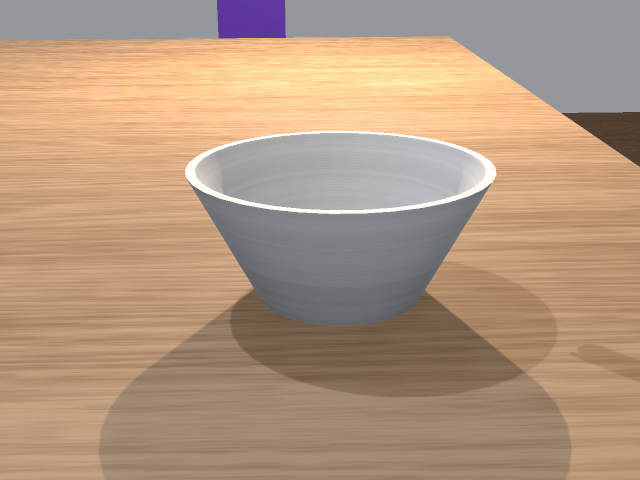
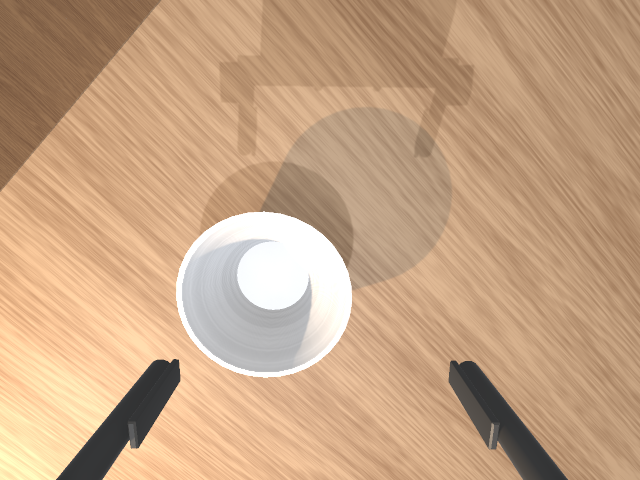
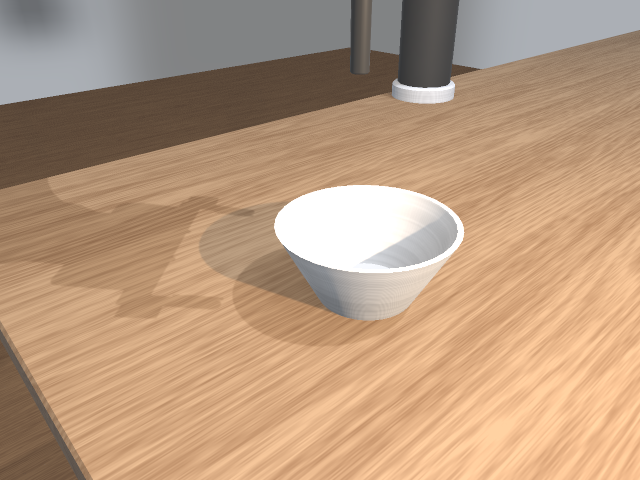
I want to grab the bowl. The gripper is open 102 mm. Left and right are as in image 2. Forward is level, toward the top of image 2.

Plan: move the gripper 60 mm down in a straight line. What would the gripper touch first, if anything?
Nothing
